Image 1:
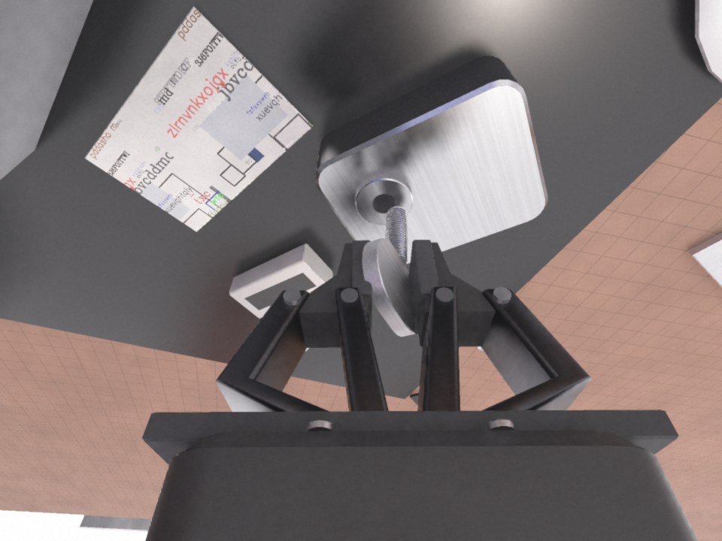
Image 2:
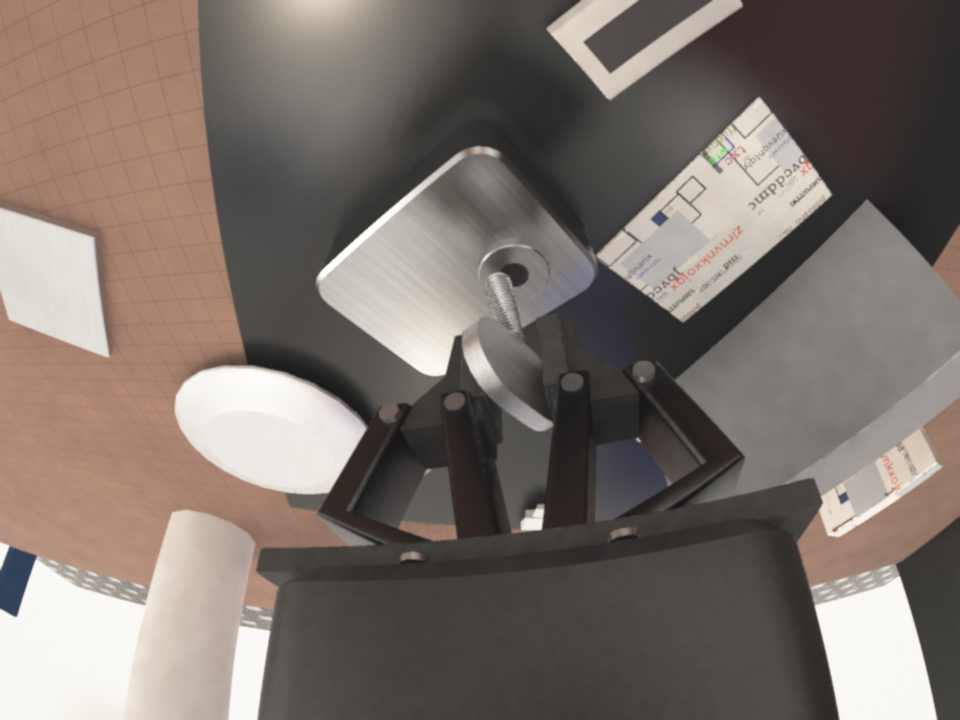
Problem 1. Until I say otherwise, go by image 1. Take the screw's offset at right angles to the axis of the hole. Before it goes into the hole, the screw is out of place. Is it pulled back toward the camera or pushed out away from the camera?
Pushed out
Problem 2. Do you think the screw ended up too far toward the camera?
No
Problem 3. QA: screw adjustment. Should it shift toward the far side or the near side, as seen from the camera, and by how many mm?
Near side, 2.2 mm
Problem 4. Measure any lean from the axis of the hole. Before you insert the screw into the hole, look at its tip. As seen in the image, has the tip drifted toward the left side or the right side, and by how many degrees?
The right side, 5 degrees
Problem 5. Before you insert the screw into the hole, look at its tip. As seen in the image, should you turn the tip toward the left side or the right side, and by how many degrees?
The left side, 5 degrees
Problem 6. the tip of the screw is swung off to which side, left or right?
right
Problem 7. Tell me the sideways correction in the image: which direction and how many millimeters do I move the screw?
Left, 4.5 mm
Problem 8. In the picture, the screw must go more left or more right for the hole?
More left
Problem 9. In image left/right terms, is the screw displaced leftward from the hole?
No
